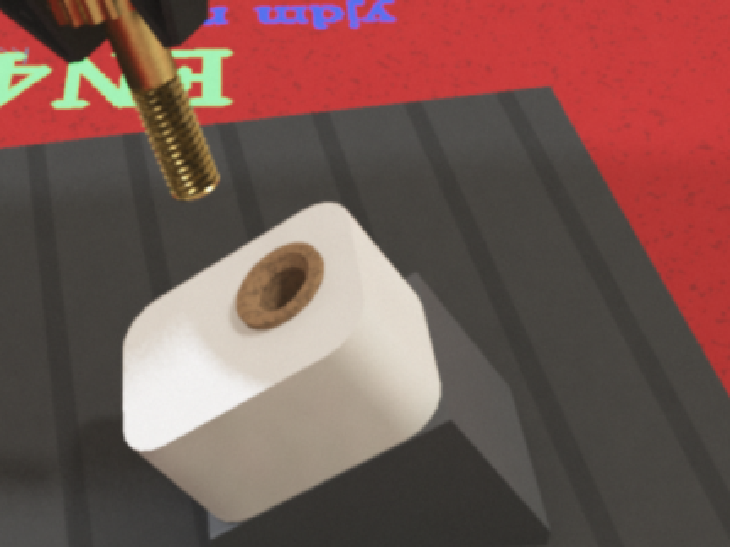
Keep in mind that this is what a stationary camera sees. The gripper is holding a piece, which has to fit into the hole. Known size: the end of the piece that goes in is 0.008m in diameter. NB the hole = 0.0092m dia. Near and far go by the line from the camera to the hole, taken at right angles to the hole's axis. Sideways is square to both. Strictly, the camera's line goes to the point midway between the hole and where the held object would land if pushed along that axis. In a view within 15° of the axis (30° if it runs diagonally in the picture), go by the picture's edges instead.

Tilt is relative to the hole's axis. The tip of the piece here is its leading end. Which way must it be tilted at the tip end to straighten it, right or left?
right
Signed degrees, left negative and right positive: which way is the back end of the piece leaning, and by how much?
+19°
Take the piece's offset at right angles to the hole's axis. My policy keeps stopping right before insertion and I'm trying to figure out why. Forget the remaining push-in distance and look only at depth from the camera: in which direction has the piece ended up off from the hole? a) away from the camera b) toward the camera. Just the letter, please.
b
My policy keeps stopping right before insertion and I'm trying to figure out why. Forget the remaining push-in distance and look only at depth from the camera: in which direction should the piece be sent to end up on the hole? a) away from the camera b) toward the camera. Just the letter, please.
a
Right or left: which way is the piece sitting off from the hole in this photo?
right
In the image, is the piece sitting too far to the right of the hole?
Yes
